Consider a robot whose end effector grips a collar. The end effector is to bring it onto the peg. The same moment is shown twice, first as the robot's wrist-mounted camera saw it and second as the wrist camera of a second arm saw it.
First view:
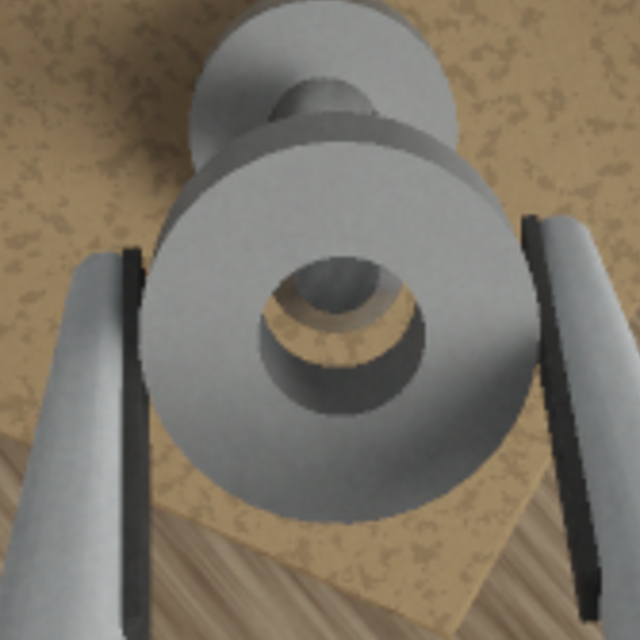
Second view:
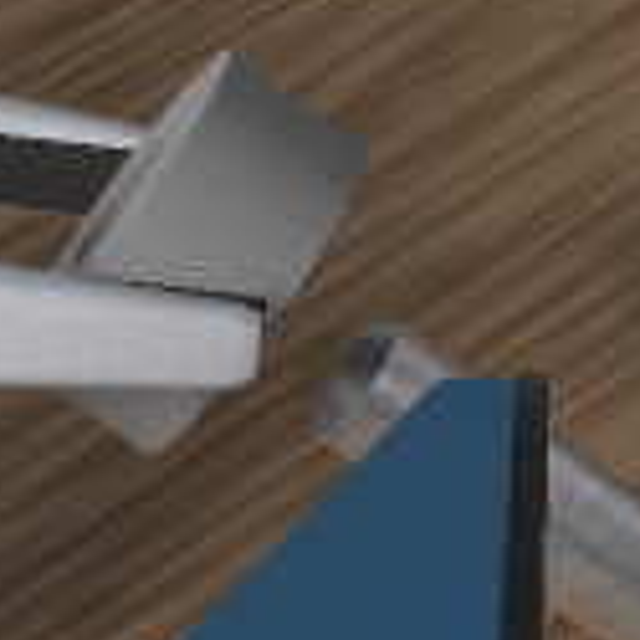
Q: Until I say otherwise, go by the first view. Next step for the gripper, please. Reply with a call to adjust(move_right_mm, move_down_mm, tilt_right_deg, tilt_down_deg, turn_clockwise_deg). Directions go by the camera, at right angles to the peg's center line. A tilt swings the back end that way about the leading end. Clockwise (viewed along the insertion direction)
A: adjust(0.0, 0.2, 0, 0, 0)
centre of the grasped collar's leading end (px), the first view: [338, 292]
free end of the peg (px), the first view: [336, 272]
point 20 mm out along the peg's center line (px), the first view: [343, 351]
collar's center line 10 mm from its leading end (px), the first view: [342, 333]
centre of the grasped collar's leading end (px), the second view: [256, 302]
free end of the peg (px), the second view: [334, 361]
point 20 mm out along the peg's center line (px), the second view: [79, 179]
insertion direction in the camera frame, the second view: [0.77, 0.56, 0.29]
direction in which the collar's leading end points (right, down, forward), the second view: [0.78, 0.56, 0.29]
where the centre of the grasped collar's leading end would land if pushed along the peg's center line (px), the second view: [336, 359]
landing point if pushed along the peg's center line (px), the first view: [336, 269]
